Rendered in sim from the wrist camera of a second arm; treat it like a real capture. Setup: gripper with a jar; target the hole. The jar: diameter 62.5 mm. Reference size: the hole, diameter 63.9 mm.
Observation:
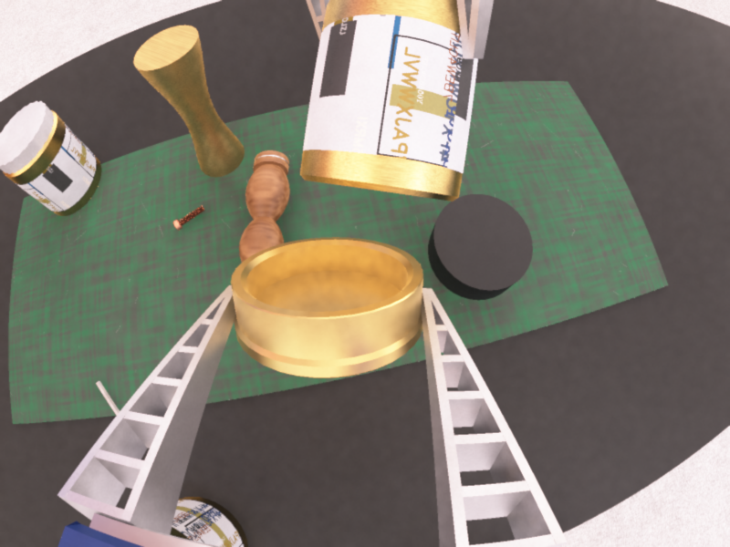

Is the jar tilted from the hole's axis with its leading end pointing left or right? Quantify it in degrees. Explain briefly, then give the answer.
Leading end at (379, 189)
50 mm back along its center line: (396, 68)
If it were straight, that would be at (379, 61)
The difference has a component of 18.7 px right
At about 2.61 px/mm, that's 18.7 / 2.61 = 7.2 mm
Its rear end leans asin(7.2 / 50) = 8° that way, so its leading end points left
So: Left, 8°
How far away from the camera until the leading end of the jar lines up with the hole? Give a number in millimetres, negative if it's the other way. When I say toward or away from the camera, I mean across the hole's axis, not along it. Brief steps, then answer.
Leading end at (379, 189), hole at (326, 268)
Gap along the axis ≈ 28.9 mm
Pushed straight in, it lands at (378, 257)
Its miss has a component of 10.1 px away from the camera
Scale that way ≈ 0.96 px/mm
Offset = 10.1 / 0.96 = 10.5 mm
So: -10.5
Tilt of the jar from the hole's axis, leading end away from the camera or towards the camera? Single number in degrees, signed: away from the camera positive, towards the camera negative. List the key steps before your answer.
If it were straight, the jar would be seen about 78° from end-on
It's seen about 89° from end-on
Its rear end leans 89 - 78 = 11° away from the camera, so its leading end points towards the camera
So: -11
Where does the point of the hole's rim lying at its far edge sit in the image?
(330, 241)
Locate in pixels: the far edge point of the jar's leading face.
(373, 187)
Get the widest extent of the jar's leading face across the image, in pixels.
149 px
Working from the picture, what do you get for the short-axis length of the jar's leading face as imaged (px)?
4 px
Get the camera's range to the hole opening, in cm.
15.1 cm
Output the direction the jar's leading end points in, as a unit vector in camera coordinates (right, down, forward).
[-0.14, 0.96, 0.25]
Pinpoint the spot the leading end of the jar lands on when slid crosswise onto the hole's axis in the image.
(323, 195)
